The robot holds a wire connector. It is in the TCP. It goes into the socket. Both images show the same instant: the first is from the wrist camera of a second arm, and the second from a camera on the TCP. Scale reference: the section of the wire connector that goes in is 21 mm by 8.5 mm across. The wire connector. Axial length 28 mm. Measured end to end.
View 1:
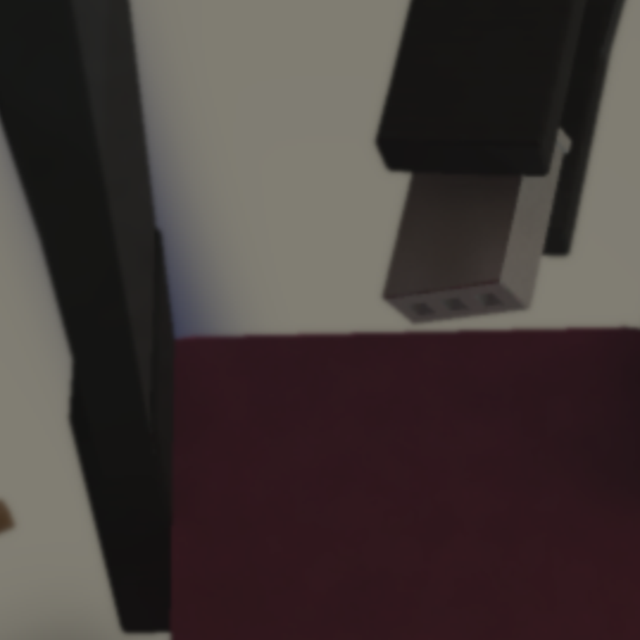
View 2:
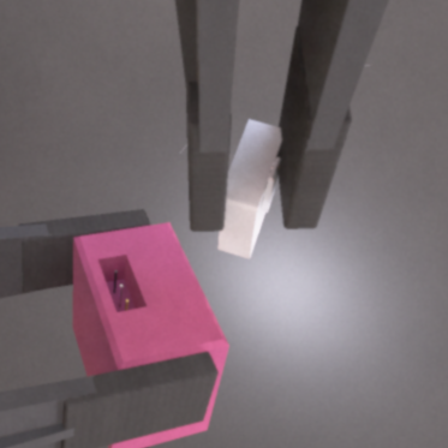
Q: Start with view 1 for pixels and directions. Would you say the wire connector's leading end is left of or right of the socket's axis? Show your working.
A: Leading end at (454, 304), socket at (379, 371)
Gap along the axis ≈ 32.2 mm
Pushed straight in, it lands at (475, 493)
Its miss has a component of 82.8 px right
Scale that way ≈ 7.97 px/mm
Offset = 82.8 / 7.97 = 10.4 mm
So: Right
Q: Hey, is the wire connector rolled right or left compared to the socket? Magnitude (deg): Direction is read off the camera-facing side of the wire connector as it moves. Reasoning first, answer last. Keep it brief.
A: Across its leading end, its midline runs from (397, 312) to (515, 296)
Matched to the socket, that would run from (384, 289) to (524, 319)
So it's rolled about 38° left
So: Left, 38°
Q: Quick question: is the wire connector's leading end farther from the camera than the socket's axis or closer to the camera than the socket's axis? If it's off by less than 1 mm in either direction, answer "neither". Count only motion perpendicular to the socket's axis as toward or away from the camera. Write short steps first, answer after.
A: View 1: leading end at (454, 304), socket at (379, 371)
View 2: leading end at (245, 220), socket at (121, 282)
Let g be the gap along the axis, d the offset away from view 1's camera, and s the offset to the right in view 1
s ≈ 10.4 mm
In view 1 it looks 8.8 mm out along the axis: 0.81 g - 0.59 d + 0.02 s = 8.8
In view 2 it looks 31.1 mm across the axis (right is positive): 0.98 d + 0.2 s = 31.1
Solving: g = 32.2 mm, d = 29.6 mm
So: Farther
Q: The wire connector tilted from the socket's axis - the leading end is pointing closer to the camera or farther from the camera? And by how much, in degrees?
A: Farther, 12°
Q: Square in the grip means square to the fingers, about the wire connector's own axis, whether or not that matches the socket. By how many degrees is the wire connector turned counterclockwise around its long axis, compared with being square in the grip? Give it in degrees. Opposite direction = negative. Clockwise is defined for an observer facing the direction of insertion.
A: -21
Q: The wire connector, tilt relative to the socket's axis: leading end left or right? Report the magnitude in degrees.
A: Left, 17°
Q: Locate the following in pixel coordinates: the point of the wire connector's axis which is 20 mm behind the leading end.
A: (481, 185)
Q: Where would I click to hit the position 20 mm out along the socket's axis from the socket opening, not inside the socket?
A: (370, 239)
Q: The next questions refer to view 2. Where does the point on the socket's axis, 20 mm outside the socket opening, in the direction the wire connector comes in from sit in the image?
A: (125, 233)
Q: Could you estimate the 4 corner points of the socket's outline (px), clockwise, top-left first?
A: (97, 259), (126, 254), (147, 306), (116, 312)
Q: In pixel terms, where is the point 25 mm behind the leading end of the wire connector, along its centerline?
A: (252, 169)
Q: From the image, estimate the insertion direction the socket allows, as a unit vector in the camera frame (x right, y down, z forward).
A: [-0.14, 0.74, 0.66]
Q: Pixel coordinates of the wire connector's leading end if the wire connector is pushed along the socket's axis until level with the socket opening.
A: (226, 300)
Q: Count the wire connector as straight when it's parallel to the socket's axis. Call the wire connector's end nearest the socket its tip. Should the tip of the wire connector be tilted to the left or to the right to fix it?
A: The tip should be tilted to the left.
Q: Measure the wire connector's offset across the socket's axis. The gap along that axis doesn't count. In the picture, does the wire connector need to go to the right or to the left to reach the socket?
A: It needs to go to the left.
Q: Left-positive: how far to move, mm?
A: 31.4 mm
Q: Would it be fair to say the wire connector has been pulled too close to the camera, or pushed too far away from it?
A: pulled
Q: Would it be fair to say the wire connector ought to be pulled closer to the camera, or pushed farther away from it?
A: pushed
